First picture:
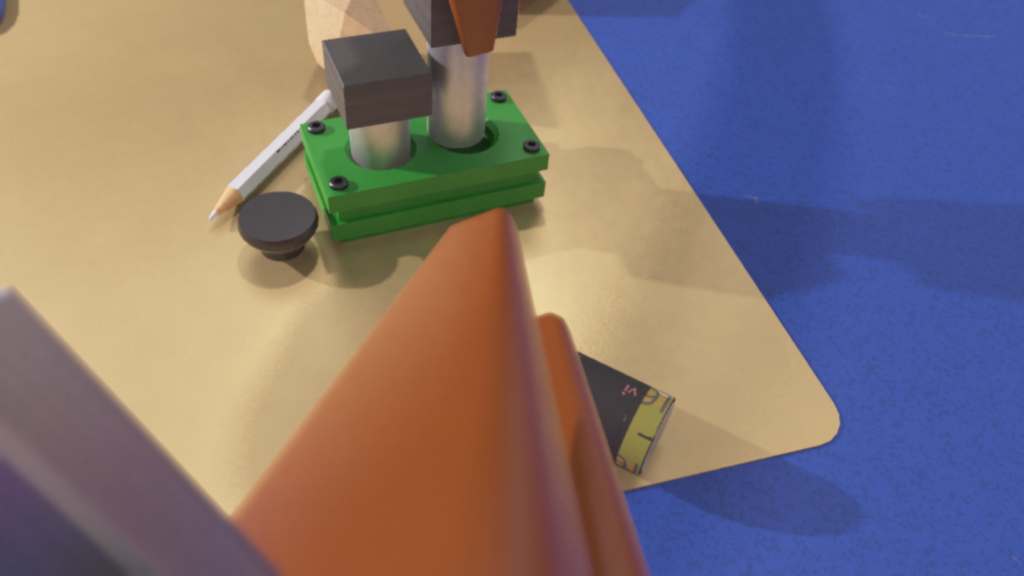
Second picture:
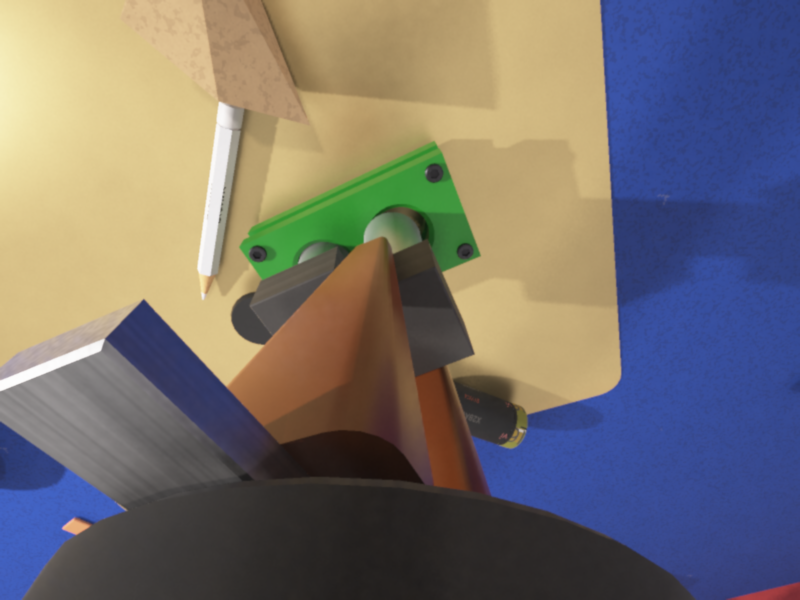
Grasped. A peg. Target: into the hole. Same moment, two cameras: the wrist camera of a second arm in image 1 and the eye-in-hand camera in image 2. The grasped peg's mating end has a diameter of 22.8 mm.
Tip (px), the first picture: (455, 130)
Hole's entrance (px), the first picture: (464, 132)
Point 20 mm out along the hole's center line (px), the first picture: (466, 89)
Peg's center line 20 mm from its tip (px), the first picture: (457, 87)
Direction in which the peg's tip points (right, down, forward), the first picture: [-0.07, 0.68, 0.73]
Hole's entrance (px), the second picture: (400, 236)
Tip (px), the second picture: (392, 239)
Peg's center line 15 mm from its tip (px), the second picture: (394, 255)
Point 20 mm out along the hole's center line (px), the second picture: (404, 258)
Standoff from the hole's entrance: 1.0 mm
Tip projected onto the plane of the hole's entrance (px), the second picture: (392, 238)
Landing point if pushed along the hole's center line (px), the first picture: (455, 132)
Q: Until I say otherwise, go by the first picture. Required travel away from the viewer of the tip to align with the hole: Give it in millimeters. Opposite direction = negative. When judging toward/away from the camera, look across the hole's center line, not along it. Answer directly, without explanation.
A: 0.3
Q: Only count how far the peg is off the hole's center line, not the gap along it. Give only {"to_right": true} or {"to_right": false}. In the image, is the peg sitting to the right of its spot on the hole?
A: {"to_right": false}
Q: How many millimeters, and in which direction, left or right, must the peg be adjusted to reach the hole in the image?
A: 3.6 mm, right
